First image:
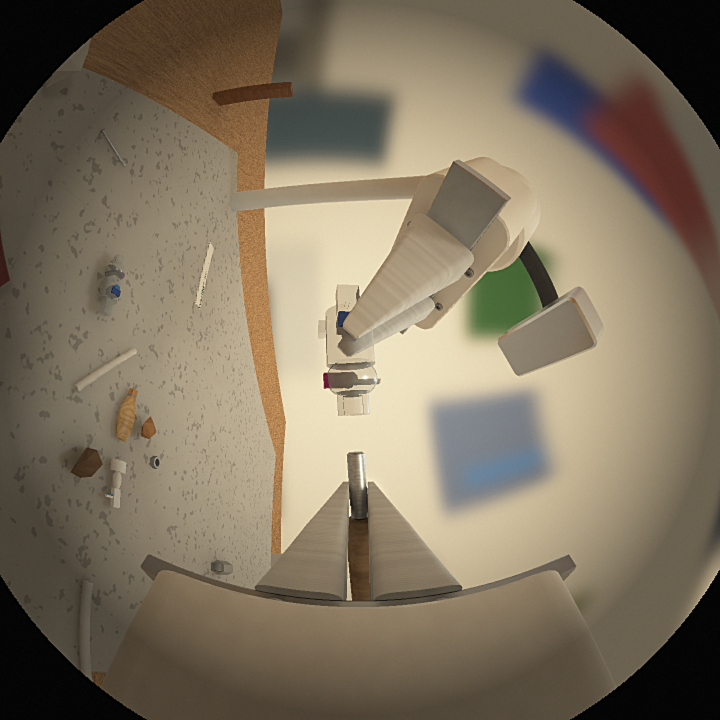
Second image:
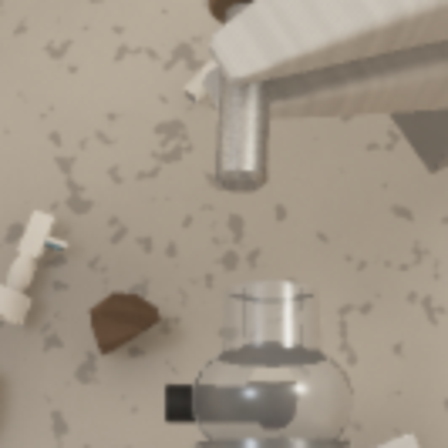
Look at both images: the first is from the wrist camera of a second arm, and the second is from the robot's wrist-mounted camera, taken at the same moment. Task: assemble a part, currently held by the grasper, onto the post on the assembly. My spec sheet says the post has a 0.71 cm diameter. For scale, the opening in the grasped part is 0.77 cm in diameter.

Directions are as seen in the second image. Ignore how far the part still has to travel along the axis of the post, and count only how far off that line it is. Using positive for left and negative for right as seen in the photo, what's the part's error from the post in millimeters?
-4.5 mm

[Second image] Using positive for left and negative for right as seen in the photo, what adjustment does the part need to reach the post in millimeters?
+4.5 mm
